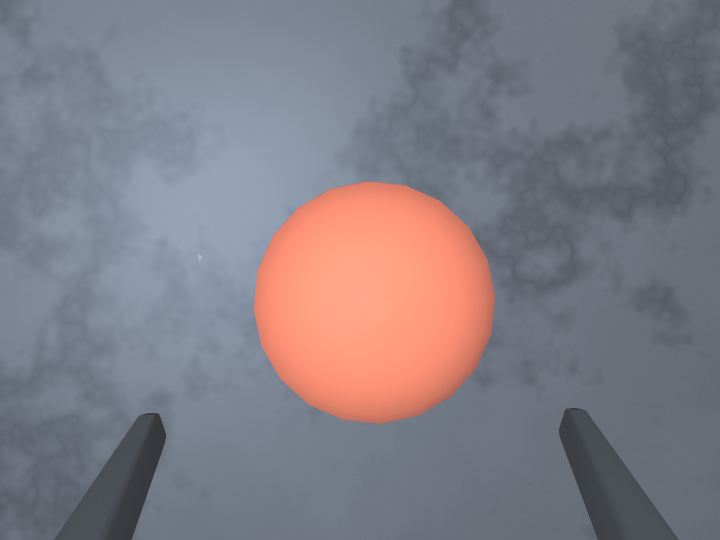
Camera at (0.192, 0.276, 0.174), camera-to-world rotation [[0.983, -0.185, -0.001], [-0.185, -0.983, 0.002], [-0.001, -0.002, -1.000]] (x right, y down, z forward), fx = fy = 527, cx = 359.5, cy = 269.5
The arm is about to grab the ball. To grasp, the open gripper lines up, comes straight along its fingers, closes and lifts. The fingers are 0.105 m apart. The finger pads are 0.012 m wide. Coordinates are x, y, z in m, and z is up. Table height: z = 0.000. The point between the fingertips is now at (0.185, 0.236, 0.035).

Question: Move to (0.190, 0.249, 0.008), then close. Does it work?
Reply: No

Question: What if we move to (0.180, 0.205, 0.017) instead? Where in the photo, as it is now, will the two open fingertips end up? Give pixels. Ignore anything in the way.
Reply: (189, 514) and (543, 510)

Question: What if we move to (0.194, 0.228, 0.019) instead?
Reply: (218, 432) and (574, 427)

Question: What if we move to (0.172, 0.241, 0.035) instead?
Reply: (109, 417) and (508, 413)
